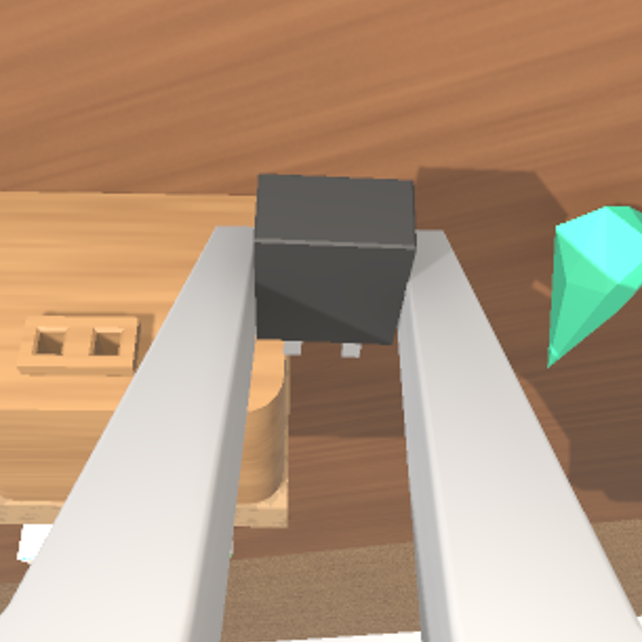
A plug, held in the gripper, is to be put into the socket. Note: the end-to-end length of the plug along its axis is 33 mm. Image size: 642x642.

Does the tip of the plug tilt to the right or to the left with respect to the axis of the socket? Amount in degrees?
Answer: 0 degrees

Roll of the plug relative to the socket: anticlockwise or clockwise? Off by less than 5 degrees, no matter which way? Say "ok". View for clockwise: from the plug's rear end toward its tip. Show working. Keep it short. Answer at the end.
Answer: Across its tip, its midline runs from [283, 346] to [358, 349]
Matched to the socket, that would run from [283, 347] to [358, 348]
So it's rolled about 2° clockwise
Final answer: ok

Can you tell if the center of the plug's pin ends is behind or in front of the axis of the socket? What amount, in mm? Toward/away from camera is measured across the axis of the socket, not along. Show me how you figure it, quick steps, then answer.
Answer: Tip at [321, 348], socket at [78, 341]
Gap along the axis ≈ 2.2 mm
Pushed straight in, it lands at [320, 355]
Its miss has a component of 56.8 px toward the viewer
Scale that way ≈ 6.28 px/mm
Offset = 56.8 / 6.28 = 9.0 mm
Final answer: in front, 9.0 mm

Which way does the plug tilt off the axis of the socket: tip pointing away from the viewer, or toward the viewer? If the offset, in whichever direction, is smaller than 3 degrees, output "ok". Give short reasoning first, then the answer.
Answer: If it were straight, the plug would be seen about 28° from end-on
It's seen about 26° from end-on
Its rear end leans 28 - 26 = 2° toward the viewer, so its tip points away from the viewer
Final answer: ok

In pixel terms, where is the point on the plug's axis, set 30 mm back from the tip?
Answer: [334, 225]

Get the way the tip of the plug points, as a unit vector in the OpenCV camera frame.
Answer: [-0.03, 0.53, 0.85]
